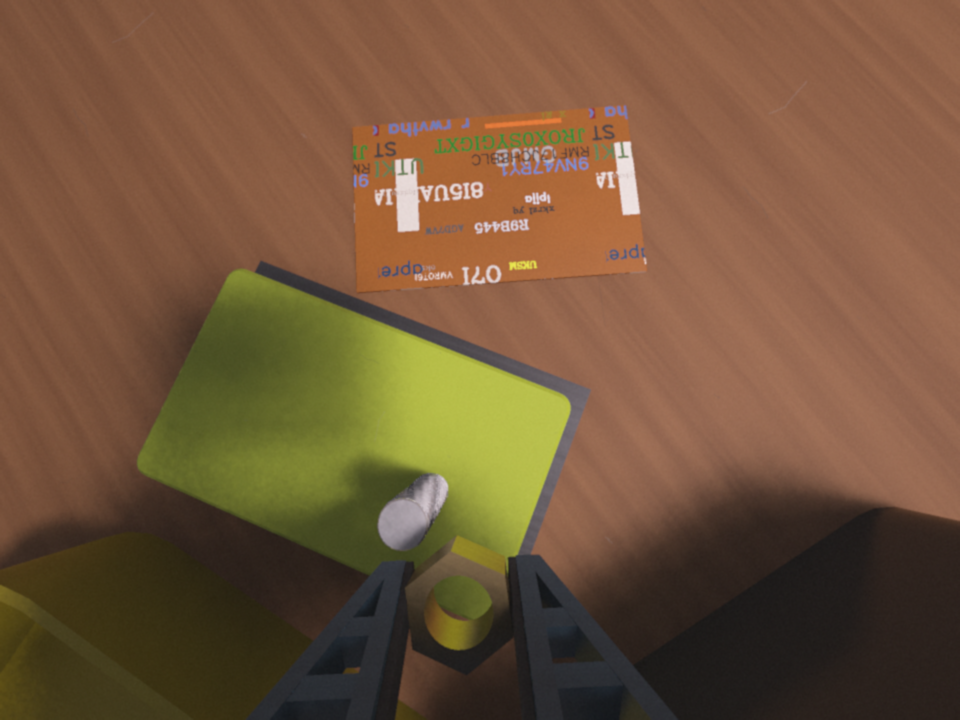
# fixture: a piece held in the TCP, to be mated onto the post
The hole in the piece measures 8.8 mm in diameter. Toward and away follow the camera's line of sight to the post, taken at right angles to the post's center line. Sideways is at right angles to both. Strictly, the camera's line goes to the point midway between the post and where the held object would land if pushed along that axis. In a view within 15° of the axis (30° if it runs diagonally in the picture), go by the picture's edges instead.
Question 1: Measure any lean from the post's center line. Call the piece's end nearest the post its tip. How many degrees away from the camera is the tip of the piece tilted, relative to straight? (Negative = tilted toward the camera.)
-2°

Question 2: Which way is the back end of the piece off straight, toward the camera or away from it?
Away from the camera, by 2°.

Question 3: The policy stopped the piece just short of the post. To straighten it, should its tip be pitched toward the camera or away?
Its tip should be pitched away from the camera.

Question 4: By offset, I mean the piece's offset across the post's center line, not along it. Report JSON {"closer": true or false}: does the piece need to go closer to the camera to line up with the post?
{"closer": true}

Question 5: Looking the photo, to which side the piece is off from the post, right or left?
Right

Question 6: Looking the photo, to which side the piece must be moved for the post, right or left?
Left

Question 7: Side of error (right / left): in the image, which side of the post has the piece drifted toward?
Right
